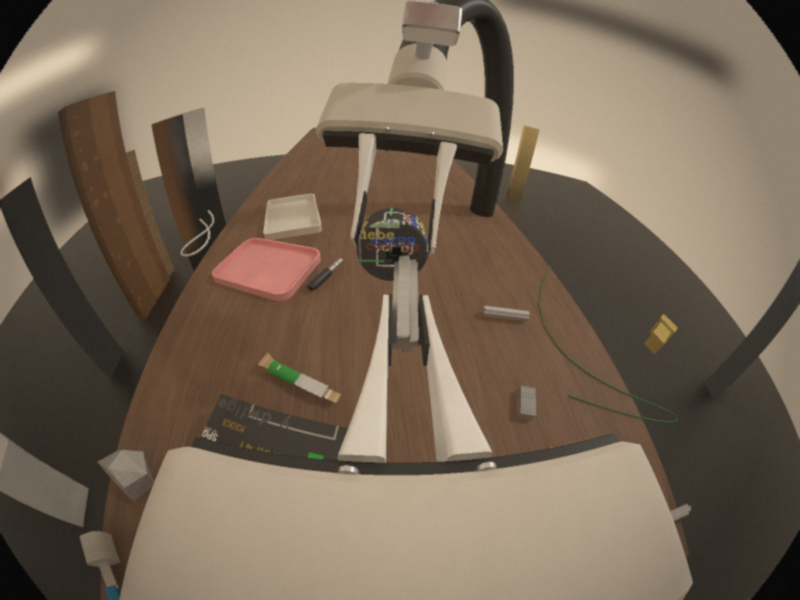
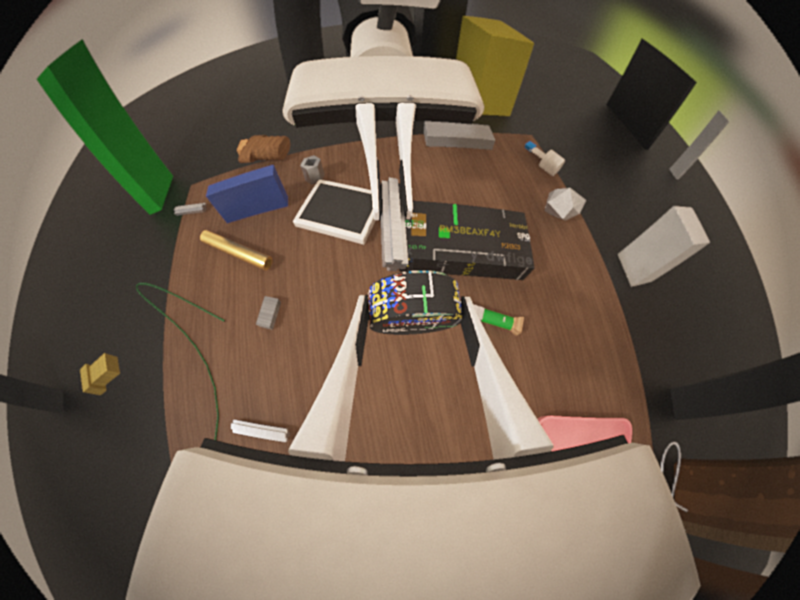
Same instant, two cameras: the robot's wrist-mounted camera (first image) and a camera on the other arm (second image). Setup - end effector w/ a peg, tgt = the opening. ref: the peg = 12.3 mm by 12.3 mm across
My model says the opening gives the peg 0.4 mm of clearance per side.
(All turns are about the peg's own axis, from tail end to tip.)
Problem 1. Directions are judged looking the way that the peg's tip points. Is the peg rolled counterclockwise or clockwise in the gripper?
Counterclockwise

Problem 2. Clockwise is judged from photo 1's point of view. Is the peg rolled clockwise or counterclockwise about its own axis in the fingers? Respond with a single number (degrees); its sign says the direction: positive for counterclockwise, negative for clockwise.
+13
